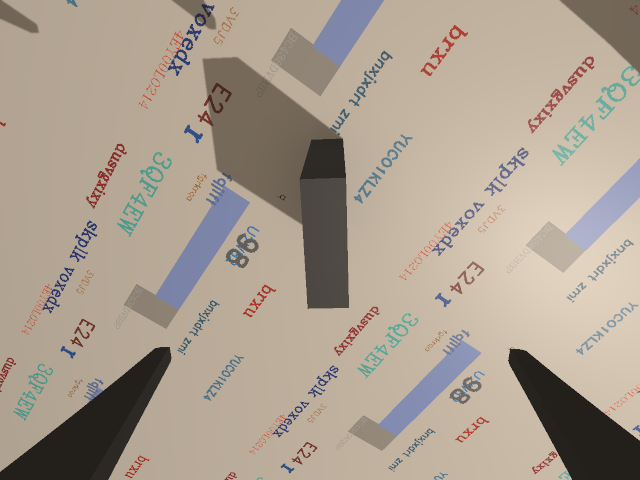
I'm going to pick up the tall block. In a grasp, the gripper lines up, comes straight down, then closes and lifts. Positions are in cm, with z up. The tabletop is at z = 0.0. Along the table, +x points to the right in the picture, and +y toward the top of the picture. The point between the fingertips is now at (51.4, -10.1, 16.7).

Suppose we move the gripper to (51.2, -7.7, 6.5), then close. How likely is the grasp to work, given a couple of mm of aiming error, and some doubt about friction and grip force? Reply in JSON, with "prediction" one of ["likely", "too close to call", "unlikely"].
{"prediction": "too close to call"}
